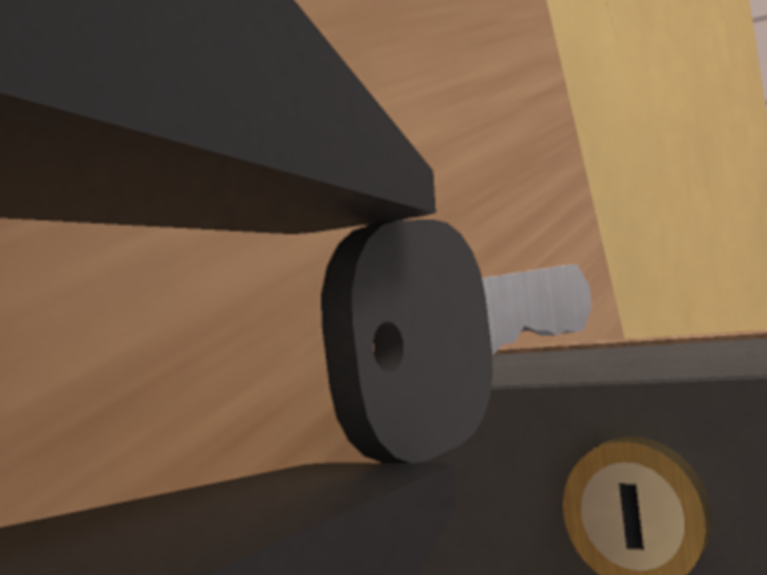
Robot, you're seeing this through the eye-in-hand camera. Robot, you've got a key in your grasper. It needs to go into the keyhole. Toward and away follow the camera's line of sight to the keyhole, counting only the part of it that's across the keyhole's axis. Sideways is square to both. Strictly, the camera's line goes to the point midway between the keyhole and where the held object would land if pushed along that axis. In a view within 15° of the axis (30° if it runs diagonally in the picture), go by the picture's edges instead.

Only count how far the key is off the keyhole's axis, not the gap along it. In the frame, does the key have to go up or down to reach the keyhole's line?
It has to go down in the frame.
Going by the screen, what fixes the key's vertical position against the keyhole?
Bring it lower
